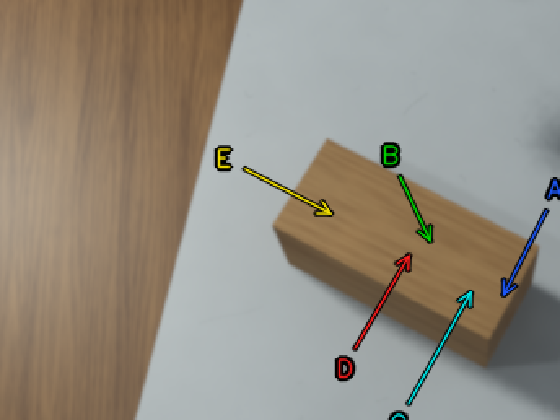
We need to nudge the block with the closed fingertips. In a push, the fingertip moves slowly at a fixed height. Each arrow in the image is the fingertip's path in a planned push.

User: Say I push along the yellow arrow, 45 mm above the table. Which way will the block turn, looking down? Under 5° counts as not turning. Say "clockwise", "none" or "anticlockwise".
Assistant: none

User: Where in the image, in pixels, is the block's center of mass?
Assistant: [407, 255]

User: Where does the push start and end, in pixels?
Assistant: From [244, 168] to [330, 213]
